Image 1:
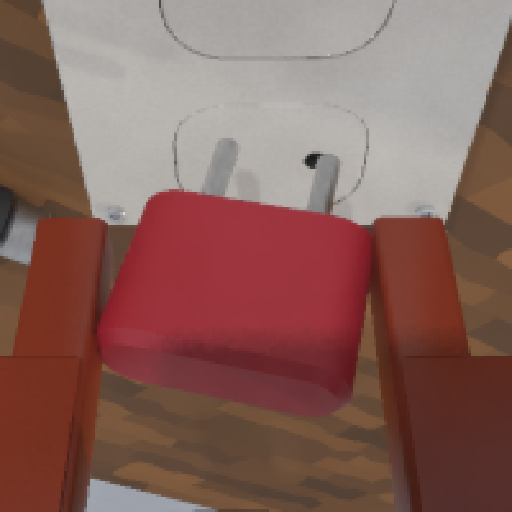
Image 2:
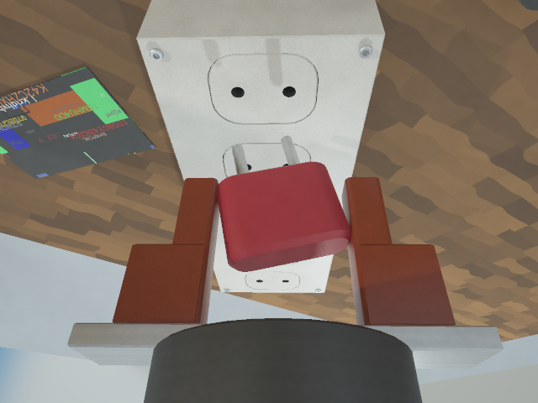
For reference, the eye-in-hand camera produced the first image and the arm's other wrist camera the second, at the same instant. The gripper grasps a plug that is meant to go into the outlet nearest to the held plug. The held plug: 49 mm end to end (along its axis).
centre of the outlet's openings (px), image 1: (269, 161)
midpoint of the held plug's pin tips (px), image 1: (278, 152)
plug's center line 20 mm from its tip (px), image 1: (256, 234)
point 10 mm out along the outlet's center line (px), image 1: (271, 197)
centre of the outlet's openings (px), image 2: (263, 92)
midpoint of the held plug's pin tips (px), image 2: (261, 143)
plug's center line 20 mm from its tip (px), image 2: (272, 183)
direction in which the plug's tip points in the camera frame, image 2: [-0.21, -0.79, 0.57]
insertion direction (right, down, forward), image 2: [0.02, -0.81, 0.59]
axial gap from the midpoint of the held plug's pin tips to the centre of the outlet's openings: 11.7 mm
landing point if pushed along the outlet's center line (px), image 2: (262, 121)
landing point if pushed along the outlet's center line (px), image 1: (277, 108)
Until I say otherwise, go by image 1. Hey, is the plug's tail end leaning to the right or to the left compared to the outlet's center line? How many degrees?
12.8 degrees left
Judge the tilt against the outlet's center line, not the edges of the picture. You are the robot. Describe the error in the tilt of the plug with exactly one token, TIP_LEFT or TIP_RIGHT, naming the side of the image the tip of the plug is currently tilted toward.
TIP_RIGHT
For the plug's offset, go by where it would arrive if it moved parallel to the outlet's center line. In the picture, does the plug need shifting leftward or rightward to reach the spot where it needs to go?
It needs shifting leftward.
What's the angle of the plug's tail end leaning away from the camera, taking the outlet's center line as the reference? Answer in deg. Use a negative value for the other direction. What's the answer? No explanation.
-1.6
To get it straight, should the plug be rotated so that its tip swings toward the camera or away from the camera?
Toward the camera
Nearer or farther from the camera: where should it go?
farther
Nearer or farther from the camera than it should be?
nearer
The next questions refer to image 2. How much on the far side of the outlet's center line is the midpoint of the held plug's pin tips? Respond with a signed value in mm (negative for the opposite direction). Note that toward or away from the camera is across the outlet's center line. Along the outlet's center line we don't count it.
14.7
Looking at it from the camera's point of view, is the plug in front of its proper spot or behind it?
behind
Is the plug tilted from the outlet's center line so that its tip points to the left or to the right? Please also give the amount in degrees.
12.9 degrees left
